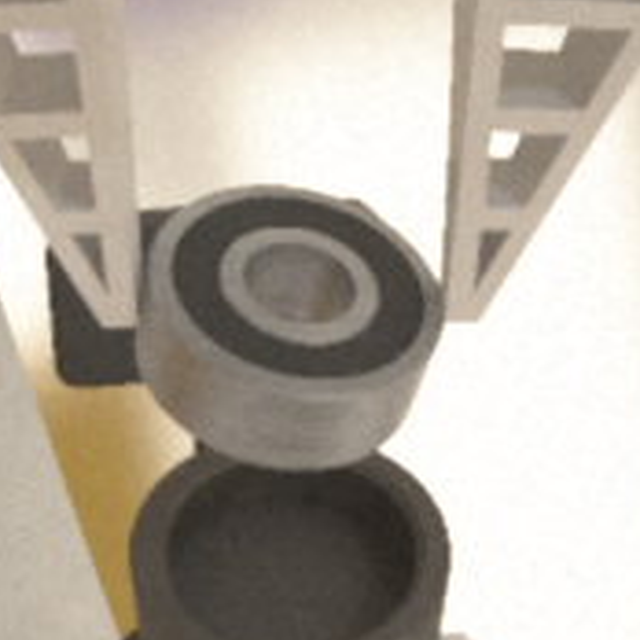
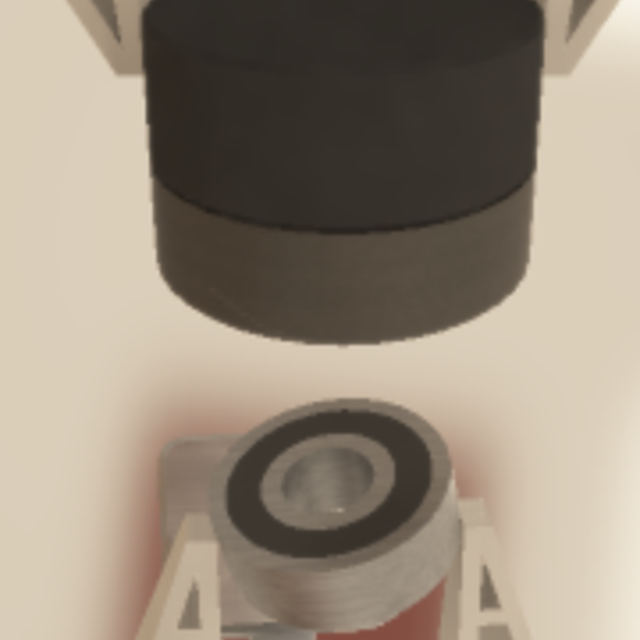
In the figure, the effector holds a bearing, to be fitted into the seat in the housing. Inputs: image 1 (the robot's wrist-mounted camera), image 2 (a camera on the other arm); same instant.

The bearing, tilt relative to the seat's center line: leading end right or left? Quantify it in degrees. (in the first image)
11 degrees left

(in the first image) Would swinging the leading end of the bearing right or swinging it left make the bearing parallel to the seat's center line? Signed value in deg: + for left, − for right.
-11

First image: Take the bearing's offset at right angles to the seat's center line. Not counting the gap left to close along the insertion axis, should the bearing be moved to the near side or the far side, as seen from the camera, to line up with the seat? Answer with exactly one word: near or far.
far

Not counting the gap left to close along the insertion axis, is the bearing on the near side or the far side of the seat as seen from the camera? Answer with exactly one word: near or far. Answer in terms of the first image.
near

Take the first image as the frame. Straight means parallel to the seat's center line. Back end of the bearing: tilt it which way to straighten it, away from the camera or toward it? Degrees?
Away from the camera, 4°

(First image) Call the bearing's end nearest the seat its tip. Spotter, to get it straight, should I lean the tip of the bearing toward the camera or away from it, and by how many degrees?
Toward the camera, 4°
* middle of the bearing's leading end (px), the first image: x=278, y=354
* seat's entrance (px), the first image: x=291, y=542
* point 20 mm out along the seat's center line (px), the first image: x=293, y=409
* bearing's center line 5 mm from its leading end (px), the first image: x=289, y=317
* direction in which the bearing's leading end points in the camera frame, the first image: [-0.21, 0.59, 0.78]
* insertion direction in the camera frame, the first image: [-0.02, 0.66, 0.75]
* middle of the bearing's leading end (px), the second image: x=327, y=479
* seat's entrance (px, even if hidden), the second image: x=342, y=249
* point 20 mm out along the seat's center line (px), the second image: x=342, y=423
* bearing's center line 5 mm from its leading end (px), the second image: x=336, y=512
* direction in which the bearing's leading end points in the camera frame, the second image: [-0.18, -0.82, -0.54]
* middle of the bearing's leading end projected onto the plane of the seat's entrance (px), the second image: x=325, y=246
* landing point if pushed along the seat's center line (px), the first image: x=276, y=548
